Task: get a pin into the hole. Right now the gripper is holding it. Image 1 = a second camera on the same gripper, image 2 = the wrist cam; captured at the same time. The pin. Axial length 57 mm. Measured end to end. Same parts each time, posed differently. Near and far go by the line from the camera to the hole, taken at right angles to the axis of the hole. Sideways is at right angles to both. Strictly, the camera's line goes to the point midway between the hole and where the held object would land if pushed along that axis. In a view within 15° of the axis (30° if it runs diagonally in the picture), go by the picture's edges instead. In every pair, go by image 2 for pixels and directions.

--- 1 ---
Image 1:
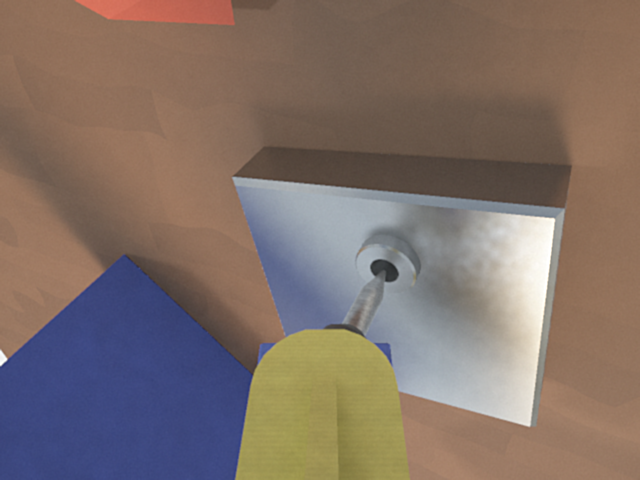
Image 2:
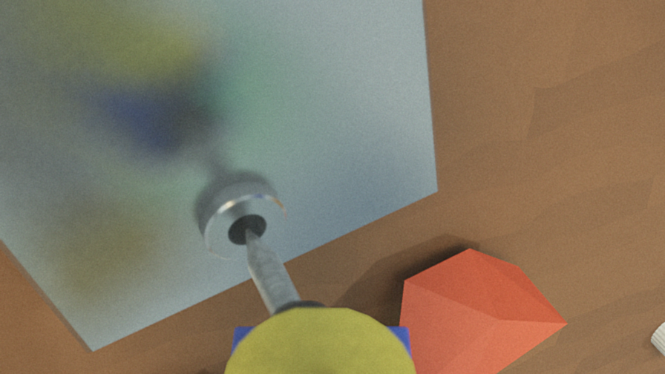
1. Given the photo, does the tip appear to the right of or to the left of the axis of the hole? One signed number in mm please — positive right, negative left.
0.0
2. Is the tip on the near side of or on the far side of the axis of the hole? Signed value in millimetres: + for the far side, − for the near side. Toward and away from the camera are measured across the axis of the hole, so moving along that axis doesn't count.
0.0
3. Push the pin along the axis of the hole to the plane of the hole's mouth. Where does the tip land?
[247, 229]

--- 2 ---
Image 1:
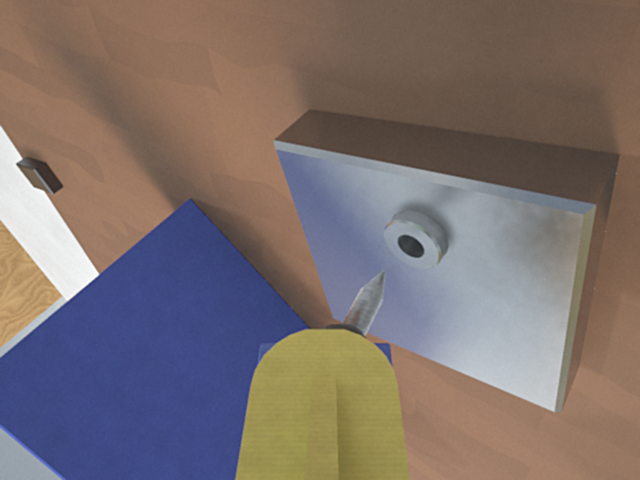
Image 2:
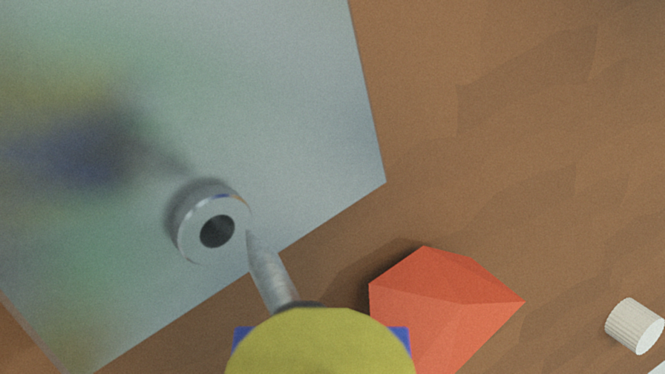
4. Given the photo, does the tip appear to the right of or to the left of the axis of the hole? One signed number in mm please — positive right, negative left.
3.2
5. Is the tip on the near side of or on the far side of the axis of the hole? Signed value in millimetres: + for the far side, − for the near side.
-1.5
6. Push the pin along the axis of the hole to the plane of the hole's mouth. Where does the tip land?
[228, 210]
